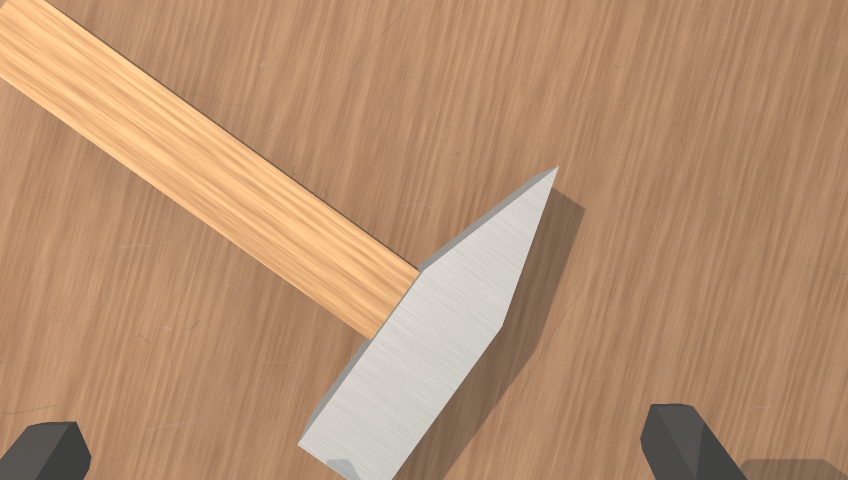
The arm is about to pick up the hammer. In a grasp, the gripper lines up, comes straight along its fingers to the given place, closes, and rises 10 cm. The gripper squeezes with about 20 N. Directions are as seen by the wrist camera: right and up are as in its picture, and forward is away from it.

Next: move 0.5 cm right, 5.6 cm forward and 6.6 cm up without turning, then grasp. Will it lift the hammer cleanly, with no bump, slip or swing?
No.

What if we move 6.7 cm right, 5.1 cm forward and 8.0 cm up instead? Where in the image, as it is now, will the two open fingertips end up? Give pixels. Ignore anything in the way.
[442, 81] and [811, 81]
